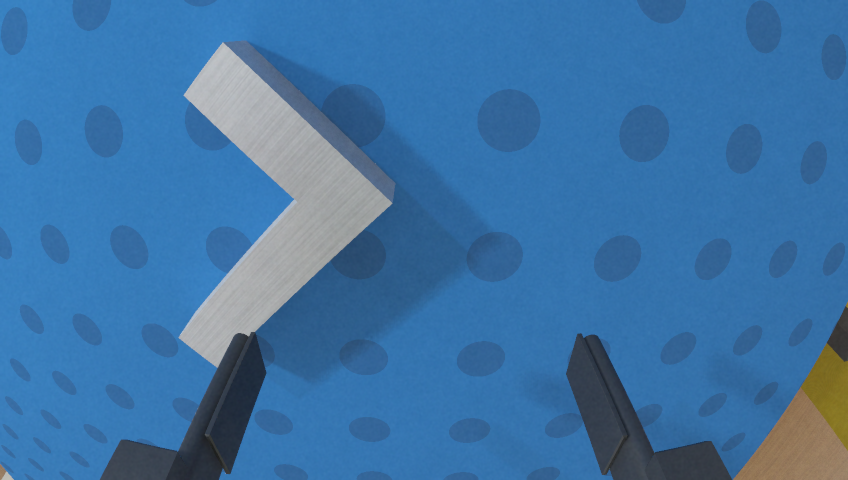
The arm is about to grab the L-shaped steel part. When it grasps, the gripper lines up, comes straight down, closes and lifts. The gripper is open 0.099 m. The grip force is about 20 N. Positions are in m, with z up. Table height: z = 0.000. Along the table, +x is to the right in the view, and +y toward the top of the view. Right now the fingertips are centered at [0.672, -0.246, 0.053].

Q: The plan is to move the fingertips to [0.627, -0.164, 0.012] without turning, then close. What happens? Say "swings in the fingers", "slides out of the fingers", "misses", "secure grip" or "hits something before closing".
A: swings in the fingers

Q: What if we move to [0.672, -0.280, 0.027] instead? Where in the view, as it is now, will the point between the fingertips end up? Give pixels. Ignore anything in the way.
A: [417, 375]

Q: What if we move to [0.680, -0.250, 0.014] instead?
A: [438, 295]

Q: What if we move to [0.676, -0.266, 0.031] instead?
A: [427, 357]
